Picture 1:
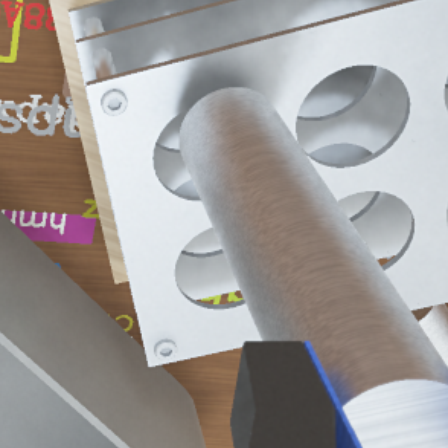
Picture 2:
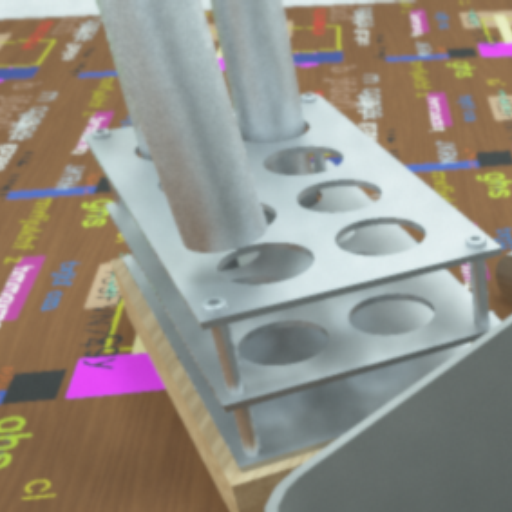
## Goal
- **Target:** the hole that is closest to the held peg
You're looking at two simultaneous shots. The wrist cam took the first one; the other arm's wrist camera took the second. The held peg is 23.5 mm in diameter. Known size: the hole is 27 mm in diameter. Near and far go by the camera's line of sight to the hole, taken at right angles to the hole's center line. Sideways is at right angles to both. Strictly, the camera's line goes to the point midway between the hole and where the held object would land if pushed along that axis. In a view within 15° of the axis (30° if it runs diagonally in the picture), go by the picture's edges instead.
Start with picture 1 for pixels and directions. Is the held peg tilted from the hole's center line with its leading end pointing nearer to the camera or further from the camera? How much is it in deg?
further, 4°

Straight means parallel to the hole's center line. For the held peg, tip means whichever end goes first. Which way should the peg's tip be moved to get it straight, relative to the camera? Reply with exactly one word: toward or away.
toward

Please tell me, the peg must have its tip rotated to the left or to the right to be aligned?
To the right.

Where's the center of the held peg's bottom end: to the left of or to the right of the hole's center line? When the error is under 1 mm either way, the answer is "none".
right

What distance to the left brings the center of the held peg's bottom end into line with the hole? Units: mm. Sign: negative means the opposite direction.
6.1

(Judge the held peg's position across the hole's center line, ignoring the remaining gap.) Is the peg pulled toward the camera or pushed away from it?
pulled
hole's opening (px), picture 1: (207, 153)
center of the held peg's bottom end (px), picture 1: (229, 135)
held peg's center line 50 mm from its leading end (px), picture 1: (283, 234)
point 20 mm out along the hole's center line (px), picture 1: (224, 194)
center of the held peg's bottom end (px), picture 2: (225, 233)
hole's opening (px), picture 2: (266, 262)
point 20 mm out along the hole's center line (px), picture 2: (251, 194)
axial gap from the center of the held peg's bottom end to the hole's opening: 8.9 mm
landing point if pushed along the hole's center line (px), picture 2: (232, 263)
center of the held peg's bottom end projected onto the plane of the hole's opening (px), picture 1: (221, 118)
